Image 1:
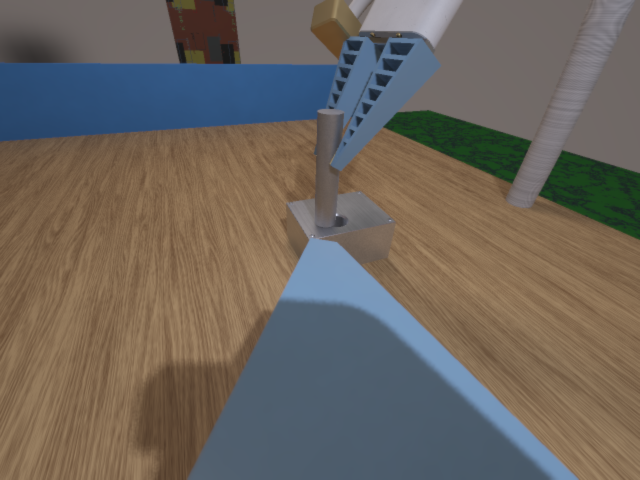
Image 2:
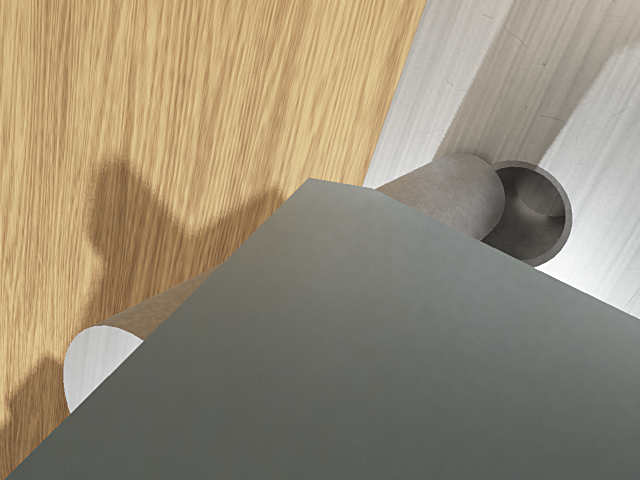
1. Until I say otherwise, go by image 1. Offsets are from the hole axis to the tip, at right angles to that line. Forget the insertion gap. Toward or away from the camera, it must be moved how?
Away from the camera

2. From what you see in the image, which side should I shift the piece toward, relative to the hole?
The right

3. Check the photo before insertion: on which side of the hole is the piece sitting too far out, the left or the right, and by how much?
The left, 12.4 mm

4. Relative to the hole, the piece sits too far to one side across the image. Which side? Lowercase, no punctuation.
left
